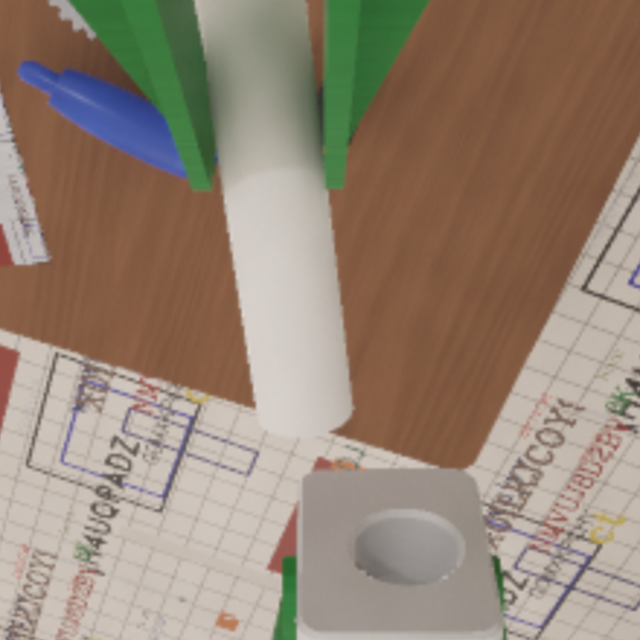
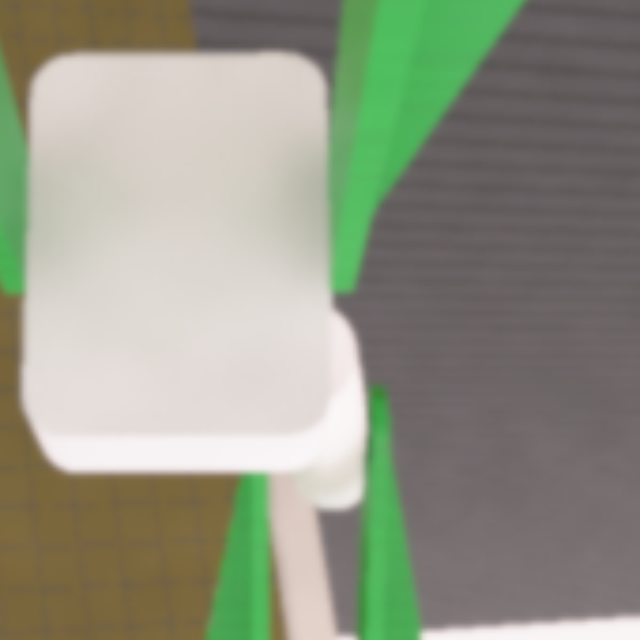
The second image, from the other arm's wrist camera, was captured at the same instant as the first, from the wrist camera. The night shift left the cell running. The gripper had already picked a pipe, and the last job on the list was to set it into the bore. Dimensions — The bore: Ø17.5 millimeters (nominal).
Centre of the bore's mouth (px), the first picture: (406, 545)
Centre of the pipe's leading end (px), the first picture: (305, 412)
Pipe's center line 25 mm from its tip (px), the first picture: (285, 265)
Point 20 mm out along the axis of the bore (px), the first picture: (409, 446)
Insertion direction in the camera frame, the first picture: [0.02, 0.87, 0.49]
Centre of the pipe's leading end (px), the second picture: (299, 355)
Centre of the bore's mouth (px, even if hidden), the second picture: (165, 295)
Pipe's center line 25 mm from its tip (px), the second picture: (311, 395)
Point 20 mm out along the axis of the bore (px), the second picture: (173, 348)
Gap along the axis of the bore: 25.9 mm
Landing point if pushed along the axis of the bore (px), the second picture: (306, 287)
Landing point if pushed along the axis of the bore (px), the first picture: (307, 542)
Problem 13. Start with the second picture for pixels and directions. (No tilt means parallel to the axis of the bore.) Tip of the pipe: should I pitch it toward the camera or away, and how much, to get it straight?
Away, 4°
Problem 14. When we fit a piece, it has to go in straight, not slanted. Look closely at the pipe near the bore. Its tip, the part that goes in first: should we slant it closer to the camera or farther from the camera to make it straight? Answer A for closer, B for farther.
B
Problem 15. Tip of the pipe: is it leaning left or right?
Left.
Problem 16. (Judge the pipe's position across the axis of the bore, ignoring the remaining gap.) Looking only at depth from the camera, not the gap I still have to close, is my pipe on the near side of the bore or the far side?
It's on the far side.
